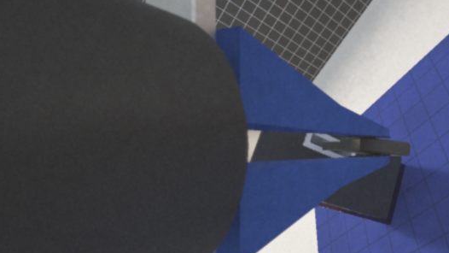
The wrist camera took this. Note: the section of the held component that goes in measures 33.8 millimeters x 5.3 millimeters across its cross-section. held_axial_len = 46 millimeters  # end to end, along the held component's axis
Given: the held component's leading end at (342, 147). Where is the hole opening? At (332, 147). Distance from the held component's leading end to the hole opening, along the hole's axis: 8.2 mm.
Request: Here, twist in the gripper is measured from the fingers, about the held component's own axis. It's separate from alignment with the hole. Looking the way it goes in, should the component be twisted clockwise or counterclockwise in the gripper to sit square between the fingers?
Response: It should be twisted counterclockwise in the gripper.

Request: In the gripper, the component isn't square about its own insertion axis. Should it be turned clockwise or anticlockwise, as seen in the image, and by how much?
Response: anticlockwise, 4.5°

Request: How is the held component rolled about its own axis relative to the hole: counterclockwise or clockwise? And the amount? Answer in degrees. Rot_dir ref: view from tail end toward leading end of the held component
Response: 15.6° counterclockwise

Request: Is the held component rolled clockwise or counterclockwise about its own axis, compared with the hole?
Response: Counterclockwise

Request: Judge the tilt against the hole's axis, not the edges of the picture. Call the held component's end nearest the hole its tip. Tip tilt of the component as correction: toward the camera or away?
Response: As correction, the tip should be tilted 2.3° toward the camera.

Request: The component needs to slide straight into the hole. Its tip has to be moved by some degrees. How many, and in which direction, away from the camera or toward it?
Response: 2.3 degrees, toward the camera.

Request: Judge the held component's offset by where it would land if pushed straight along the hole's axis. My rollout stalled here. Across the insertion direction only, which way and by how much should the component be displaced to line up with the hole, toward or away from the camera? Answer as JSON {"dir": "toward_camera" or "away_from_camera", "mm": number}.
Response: {"dir": "toward_camera", "mm": 2.7}
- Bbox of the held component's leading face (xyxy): [322, 142, 360, 153]
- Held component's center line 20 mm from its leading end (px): (360, 147)
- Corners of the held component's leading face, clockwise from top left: (322, 142), (360, 145), (360, 153), (322, 150)
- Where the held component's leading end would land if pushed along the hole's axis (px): (335, 147)
